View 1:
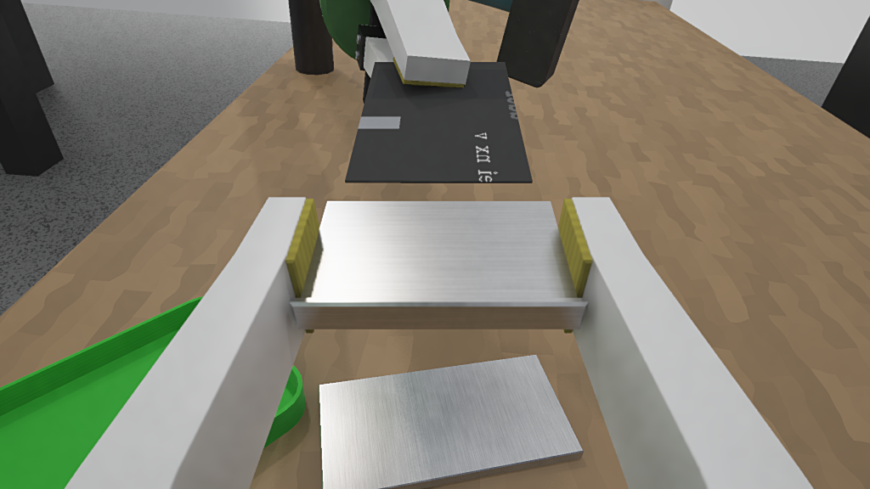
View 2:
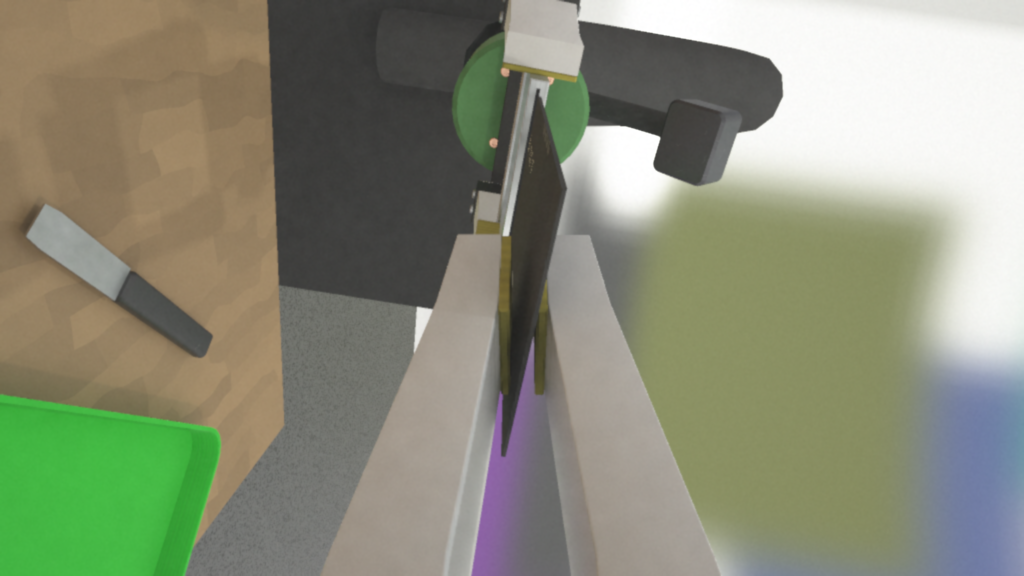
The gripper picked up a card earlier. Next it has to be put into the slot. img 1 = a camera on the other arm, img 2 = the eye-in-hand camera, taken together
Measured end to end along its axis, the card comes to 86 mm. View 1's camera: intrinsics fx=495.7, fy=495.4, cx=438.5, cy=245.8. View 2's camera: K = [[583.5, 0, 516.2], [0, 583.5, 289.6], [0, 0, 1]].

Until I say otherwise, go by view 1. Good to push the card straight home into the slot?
Yes. It's lined up and straight, so slide it straight in.
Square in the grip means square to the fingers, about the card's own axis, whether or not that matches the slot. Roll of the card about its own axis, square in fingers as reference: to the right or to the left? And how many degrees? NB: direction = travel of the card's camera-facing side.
10° left
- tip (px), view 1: (438, 182)
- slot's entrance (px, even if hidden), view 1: (438, 209)
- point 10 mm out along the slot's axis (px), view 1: (438, 187)
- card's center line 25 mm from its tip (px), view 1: (439, 137)
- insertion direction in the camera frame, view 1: [0.00, 0.67, -0.74]
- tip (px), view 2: (522, 187)
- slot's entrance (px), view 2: (521, 175)
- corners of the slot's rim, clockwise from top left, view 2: (535, 91), (539, 92), (509, 249), (506, 248)
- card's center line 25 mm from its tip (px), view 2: (523, 216)
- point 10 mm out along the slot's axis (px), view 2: (522, 184)
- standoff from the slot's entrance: 12.7 mm
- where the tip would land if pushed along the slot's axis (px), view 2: (521, 175)
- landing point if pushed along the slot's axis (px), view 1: (438, 209)
